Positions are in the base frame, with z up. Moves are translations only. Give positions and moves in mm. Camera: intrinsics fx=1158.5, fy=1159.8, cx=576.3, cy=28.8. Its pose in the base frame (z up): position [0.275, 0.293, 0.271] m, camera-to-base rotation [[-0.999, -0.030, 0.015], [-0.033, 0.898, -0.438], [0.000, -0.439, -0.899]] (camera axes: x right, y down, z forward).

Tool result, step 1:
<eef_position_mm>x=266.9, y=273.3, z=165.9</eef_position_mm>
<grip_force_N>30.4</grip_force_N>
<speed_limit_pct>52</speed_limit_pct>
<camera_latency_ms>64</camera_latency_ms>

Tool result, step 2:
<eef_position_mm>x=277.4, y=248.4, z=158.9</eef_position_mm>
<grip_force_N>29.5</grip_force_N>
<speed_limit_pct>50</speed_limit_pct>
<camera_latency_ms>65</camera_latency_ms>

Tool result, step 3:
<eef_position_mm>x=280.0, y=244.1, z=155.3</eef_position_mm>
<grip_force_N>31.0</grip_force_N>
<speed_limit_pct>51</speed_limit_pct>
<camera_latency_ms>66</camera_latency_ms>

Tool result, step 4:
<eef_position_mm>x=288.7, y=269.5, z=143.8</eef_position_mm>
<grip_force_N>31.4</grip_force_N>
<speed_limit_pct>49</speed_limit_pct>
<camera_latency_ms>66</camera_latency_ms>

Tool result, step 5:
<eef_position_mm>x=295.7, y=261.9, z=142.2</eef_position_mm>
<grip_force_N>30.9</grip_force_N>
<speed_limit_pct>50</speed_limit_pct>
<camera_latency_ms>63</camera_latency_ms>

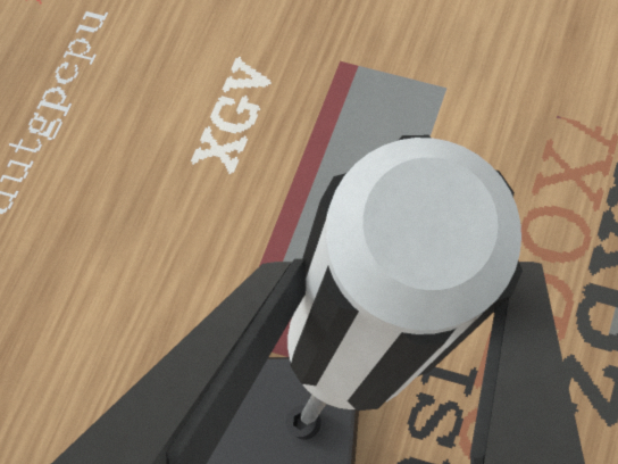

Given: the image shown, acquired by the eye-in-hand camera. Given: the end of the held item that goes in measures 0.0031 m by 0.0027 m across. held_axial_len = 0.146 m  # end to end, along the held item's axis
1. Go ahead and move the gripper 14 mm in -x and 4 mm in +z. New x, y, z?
x=281.7, y=261.9, z=146.2
